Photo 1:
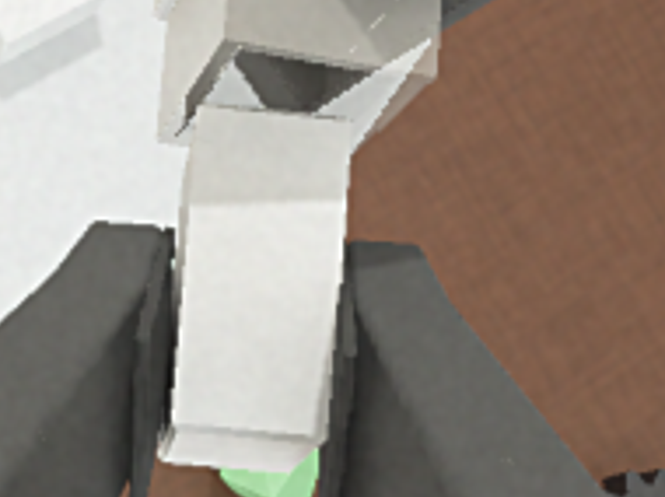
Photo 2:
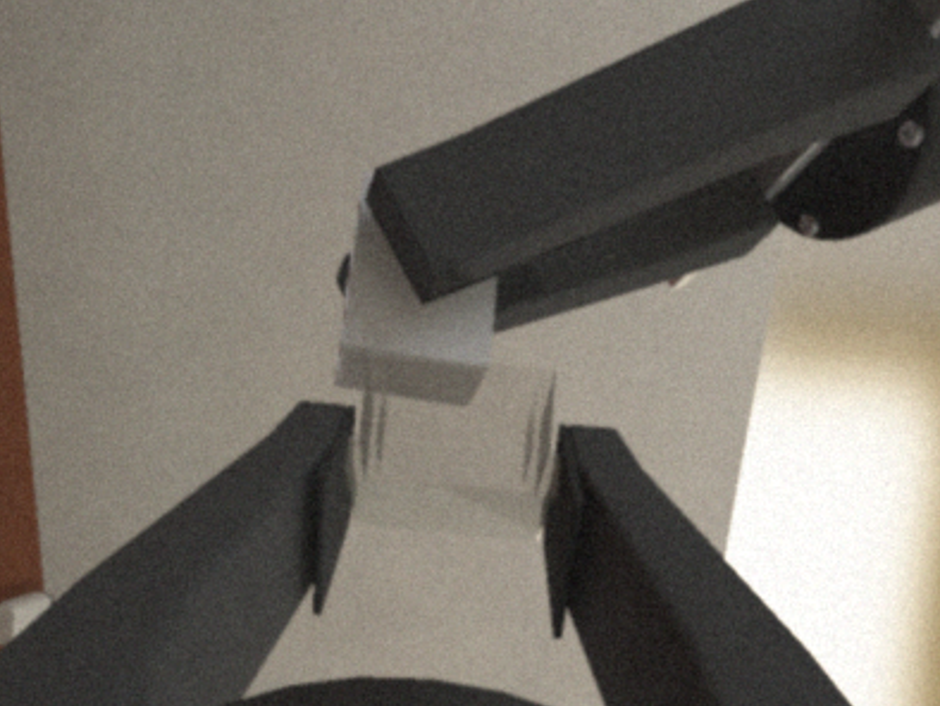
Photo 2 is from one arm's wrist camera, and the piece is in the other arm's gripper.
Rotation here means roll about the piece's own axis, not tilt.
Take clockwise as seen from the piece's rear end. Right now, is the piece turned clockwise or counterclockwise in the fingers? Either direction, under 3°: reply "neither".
Clockwise
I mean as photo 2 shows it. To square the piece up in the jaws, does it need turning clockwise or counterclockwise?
Clockwise
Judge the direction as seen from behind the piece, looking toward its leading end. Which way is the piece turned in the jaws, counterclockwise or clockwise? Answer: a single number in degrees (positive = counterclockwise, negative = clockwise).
-5
